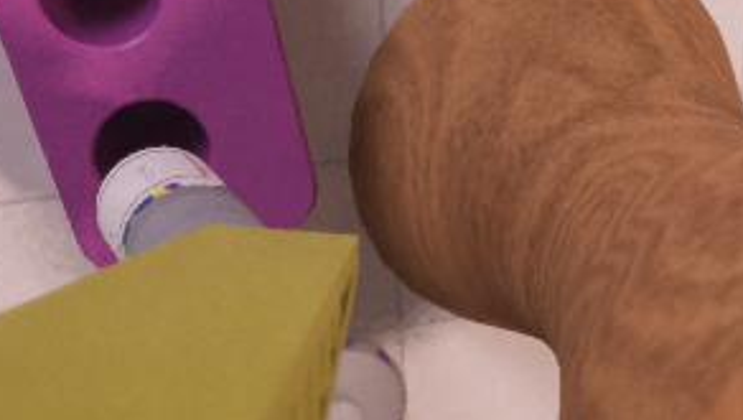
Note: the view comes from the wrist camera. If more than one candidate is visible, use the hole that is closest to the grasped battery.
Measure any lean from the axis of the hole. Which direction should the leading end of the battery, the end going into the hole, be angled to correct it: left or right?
right
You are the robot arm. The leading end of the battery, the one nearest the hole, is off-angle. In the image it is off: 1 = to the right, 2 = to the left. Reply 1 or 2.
2
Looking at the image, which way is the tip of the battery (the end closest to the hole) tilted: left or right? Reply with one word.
left
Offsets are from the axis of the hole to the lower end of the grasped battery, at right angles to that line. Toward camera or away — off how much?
1.0 mm toward the camera.
